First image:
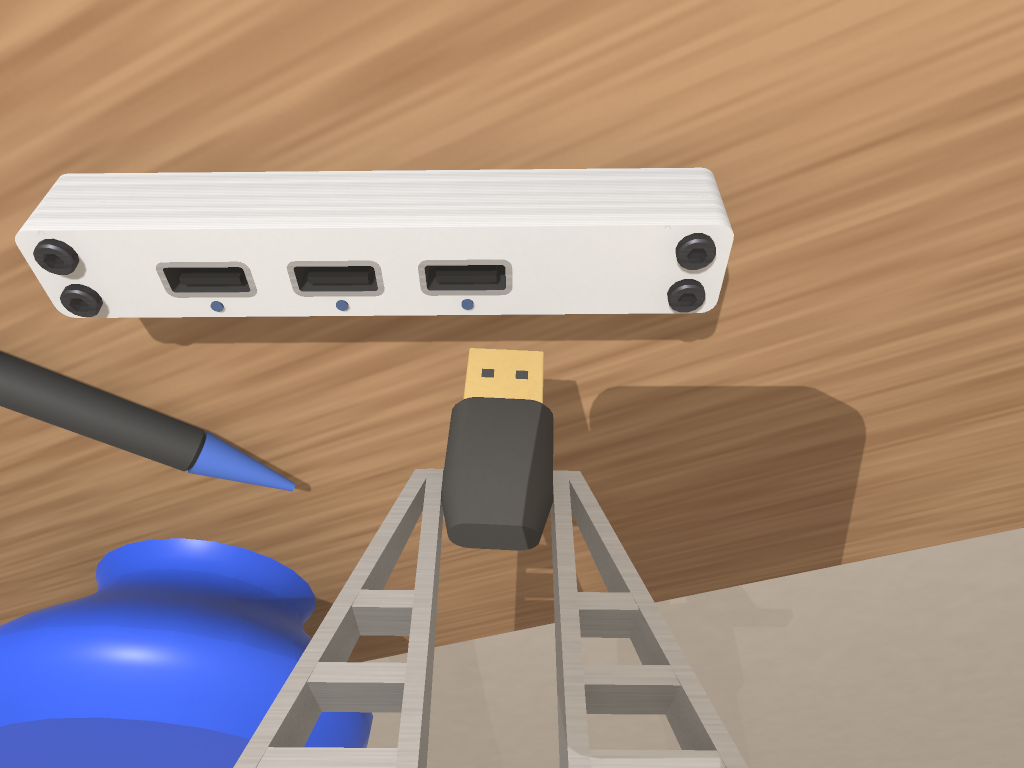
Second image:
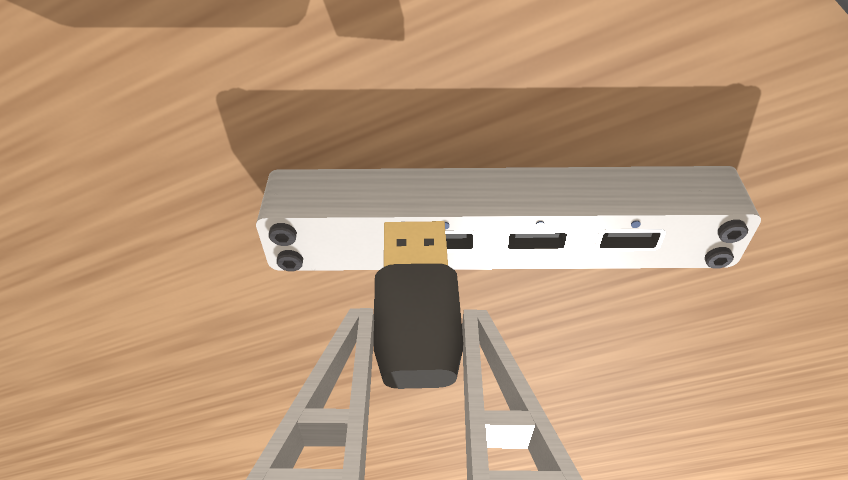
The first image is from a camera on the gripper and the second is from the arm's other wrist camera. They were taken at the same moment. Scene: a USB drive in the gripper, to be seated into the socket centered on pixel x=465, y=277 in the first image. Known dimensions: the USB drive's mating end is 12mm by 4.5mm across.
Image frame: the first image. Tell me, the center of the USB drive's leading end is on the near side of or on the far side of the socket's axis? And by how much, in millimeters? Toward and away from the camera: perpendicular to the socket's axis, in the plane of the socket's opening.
11.0 mm to the far side

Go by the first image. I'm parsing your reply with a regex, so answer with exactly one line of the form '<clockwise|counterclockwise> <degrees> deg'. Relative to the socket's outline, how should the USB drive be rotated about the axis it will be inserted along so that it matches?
counterclockwise 2 deg

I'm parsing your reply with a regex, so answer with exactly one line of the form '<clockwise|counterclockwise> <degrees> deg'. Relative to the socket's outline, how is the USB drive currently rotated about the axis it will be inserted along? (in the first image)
clockwise 2 deg

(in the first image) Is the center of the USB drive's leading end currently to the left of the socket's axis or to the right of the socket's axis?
right

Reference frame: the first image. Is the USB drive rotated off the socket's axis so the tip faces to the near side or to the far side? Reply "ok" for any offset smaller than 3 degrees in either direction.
ok

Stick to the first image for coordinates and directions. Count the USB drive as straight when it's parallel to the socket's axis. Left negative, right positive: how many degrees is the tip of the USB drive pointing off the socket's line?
3°

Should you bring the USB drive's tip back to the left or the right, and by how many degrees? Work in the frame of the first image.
The left, 3°

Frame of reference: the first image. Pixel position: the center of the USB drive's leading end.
(506, 358)

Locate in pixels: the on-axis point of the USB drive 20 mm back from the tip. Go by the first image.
(499, 455)

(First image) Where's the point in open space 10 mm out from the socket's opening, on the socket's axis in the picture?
(462, 321)

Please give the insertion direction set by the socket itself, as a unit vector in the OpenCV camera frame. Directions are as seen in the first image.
[0.00, -0.74, 0.68]

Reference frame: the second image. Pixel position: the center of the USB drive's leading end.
(414, 228)

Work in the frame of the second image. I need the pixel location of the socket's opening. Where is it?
(444, 241)

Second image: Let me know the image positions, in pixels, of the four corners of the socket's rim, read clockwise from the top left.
(415, 234), (473, 233), (472, 249), (416, 249)

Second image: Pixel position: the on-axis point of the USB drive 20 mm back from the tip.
(417, 311)

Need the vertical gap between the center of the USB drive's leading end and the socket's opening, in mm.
6.7

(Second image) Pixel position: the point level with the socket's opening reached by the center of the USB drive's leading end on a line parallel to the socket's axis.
(414, 205)

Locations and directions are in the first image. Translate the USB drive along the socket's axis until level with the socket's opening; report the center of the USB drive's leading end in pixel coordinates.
(506, 330)

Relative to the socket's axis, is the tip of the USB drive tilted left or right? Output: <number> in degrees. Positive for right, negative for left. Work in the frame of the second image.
-3

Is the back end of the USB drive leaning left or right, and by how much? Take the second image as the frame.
Right, 3°
